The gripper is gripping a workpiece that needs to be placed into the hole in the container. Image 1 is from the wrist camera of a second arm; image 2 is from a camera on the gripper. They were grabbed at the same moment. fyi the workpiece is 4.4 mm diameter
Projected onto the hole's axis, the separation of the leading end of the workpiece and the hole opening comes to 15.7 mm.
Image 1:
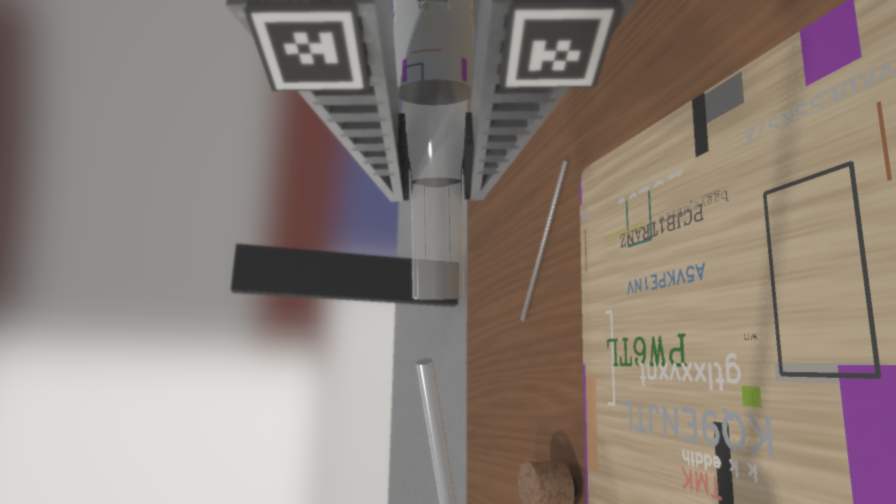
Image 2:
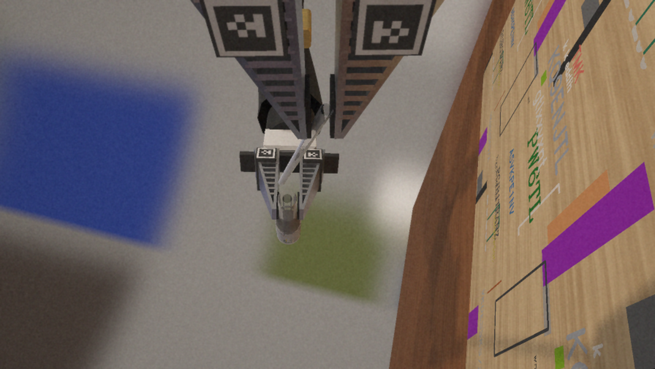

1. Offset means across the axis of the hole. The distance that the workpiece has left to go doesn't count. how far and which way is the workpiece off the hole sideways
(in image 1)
3.9 mm left
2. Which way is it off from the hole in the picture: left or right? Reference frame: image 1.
Left
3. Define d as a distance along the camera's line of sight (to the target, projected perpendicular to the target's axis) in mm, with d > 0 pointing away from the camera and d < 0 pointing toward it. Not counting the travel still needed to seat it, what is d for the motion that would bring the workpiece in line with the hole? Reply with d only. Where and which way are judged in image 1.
5.6
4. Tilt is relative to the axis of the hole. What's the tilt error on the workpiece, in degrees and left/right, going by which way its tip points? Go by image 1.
7.8° left
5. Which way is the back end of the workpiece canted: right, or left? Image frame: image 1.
It's canted right.
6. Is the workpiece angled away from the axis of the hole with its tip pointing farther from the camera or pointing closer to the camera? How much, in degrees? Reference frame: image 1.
Closer, 13.4°
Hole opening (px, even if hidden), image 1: (438, 298)
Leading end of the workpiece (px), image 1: (424, 361)
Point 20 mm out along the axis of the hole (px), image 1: (440, 373)
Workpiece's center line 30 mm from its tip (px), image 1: (442, 466)
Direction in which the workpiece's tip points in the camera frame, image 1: [-0.15, -0.97, -0.20]
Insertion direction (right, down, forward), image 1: [-0.02, -1.00, 0.03]
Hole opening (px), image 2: (287, 198)
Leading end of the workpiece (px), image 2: (281, 182)
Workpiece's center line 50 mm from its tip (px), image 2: (290, 167)
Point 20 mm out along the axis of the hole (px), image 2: (286, 187)
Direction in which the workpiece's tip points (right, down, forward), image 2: [-0.21, 0.16, 0.97]
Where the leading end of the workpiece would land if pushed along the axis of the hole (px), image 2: (282, 191)
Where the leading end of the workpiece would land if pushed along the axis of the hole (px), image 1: (423, 299)
